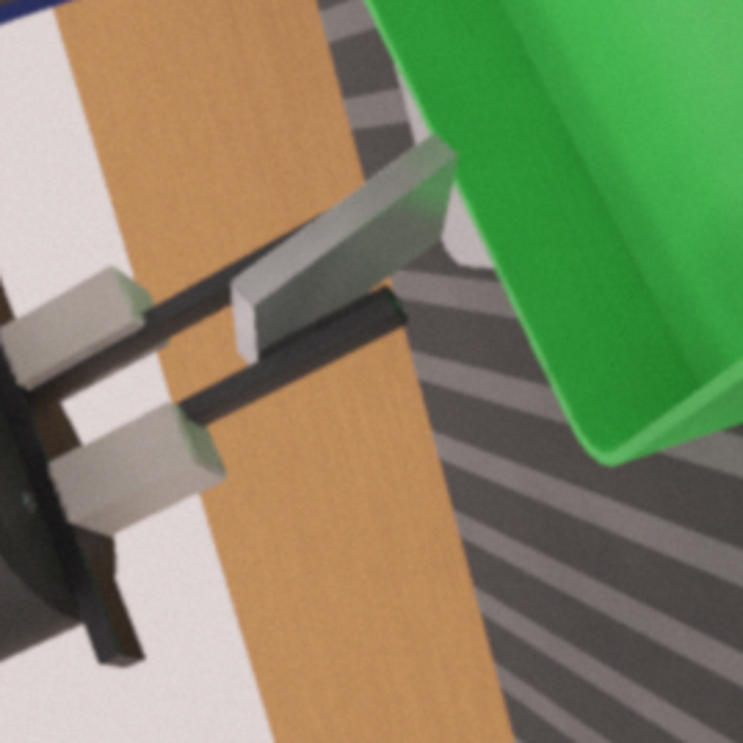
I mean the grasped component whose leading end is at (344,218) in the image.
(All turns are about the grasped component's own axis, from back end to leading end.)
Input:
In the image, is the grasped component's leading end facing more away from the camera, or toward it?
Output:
toward
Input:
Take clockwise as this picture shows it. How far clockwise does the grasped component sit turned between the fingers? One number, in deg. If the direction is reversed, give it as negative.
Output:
-16
